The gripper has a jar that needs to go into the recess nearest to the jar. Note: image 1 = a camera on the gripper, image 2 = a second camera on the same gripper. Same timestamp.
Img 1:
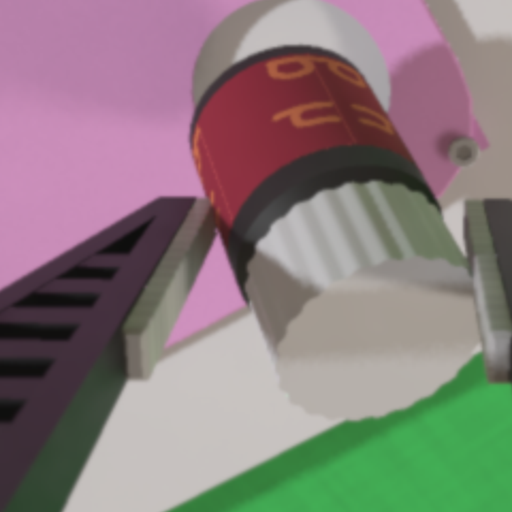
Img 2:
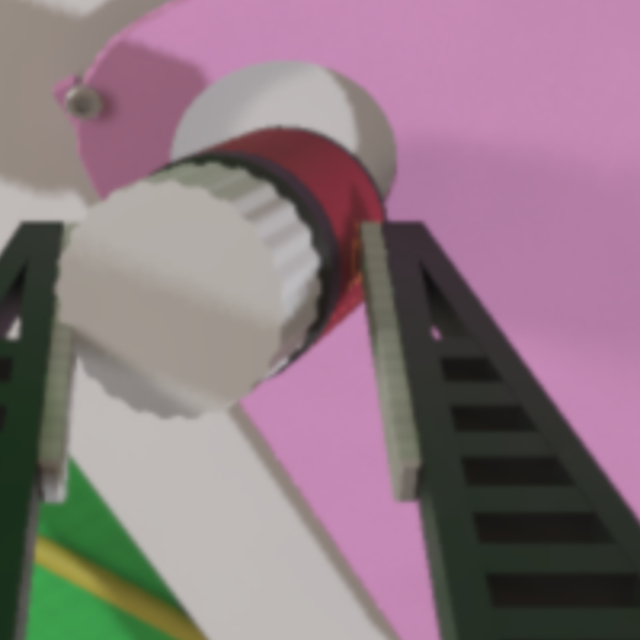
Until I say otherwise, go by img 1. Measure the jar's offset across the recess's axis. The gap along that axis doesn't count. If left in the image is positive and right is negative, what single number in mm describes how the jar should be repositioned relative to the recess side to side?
-1 mm
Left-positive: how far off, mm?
1 mm
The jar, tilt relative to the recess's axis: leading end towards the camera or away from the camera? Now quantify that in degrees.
14.4 deg towards
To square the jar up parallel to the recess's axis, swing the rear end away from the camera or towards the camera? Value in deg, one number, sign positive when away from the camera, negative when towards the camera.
-14.4
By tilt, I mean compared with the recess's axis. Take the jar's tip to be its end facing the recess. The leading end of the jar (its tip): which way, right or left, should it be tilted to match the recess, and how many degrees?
Right, 22.7°
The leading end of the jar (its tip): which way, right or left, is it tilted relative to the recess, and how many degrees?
Left, 22.7°
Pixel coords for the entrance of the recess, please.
(291, 93)
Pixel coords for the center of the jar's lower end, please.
(279, 117)
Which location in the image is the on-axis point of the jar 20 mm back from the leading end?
(324, 215)
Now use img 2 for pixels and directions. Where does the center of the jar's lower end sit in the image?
(291, 226)
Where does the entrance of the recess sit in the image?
(283, 163)
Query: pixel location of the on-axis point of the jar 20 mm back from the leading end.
(237, 259)
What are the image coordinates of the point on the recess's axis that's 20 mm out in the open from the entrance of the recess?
(287, 247)
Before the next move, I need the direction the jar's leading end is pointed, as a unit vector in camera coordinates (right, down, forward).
[0.34, -0.15, 0.93]
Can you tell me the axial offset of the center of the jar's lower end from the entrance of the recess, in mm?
14
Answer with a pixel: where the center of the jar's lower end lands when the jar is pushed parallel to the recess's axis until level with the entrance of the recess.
(288, 168)
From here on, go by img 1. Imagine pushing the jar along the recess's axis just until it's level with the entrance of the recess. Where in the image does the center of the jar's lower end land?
(286, 89)
